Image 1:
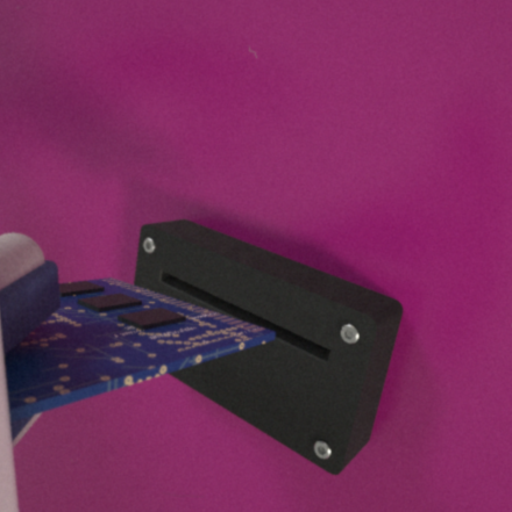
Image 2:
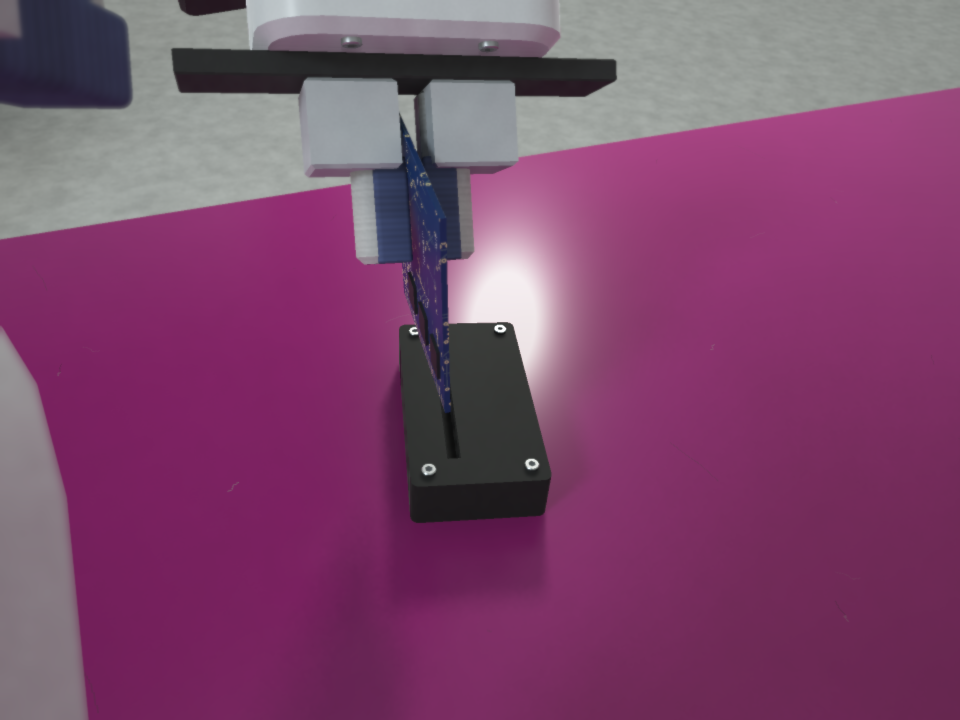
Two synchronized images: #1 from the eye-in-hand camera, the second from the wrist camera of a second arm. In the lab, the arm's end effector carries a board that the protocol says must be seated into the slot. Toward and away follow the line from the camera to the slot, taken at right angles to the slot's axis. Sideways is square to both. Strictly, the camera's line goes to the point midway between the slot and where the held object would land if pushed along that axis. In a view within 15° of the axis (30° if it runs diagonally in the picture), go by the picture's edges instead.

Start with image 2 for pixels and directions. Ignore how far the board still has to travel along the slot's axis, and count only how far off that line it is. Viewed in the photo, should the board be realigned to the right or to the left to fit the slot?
Right

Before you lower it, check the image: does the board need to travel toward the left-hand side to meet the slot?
No

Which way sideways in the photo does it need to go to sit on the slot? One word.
right

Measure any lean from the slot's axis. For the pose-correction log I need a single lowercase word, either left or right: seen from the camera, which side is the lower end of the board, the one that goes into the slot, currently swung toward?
right

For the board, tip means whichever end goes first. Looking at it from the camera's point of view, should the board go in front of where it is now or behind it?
behind

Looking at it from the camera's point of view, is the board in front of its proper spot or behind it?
front

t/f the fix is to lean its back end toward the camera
false

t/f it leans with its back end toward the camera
true

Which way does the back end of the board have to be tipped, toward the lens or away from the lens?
Away from the lens

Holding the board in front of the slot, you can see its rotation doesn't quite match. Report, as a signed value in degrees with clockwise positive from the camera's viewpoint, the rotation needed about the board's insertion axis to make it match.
+9 degrees

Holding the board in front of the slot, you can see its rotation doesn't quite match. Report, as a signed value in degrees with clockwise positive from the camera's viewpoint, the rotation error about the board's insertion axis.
-9 degrees
